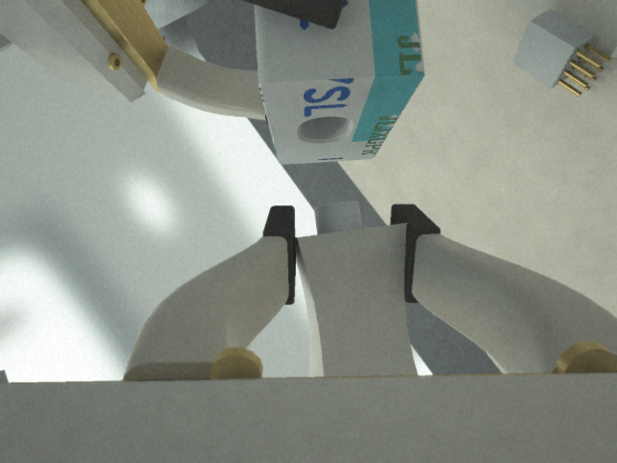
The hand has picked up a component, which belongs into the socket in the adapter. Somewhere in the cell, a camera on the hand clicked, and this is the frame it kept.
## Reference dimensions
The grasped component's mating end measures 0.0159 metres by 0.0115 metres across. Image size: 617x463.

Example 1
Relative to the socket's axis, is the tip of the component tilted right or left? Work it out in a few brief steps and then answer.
Tip at (335, 204)
30 mm back along its center line: (350, 313)
If it were straight, that would be at (343, 316)
The difference has a component of 6.8 px right
At about 3.73 px/mm, that's 6.8 / 3.73 = 1.8 mm
Its tail end leans asin(1.8 / 30) = 3° that way, so its tip points left
Answer: left
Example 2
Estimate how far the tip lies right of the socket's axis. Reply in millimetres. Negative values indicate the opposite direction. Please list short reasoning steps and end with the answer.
Tip at (335, 204), socket at (325, 131)
Gap along the axis ≈ 18.0 mm
Pushed straight in, it lands at (330, 141)
Its miss has a component of 5.0 px right
Scale that way ≈ 3.75 px/mm
Offset = 5.0 / 3.75 = 1.3 mm
Answer: 1.3
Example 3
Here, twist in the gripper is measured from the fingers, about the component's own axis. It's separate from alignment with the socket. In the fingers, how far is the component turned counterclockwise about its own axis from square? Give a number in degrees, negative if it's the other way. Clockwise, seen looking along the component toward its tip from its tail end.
-6
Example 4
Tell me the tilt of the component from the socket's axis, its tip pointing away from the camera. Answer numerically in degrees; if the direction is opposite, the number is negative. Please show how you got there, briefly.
If it were straight, the component would be seen about 81° from end-on
It's seen about 86° from end-on
Its tail end leans 86 - 81 = 5° away from the camera, so its tip points towards the camera
Answer: -5
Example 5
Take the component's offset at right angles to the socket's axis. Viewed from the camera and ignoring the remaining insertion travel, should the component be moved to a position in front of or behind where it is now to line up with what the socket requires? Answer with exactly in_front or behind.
in_front
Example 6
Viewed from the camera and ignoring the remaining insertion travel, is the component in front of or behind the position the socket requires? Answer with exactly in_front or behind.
behind
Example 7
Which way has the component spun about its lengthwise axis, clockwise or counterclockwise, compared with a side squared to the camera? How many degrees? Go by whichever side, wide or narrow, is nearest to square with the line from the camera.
11 degrees clockwise
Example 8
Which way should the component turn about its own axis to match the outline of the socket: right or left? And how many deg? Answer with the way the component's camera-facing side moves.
5 degrees left
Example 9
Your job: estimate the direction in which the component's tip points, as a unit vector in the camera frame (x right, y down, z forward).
[-0.13, -0.99, 0.01]
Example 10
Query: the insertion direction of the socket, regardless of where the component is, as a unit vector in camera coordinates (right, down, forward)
[-0.07, -0.99, 0.10]
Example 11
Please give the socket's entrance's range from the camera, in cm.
10.0 cm
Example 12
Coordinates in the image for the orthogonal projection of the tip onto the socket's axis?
(330, 200)
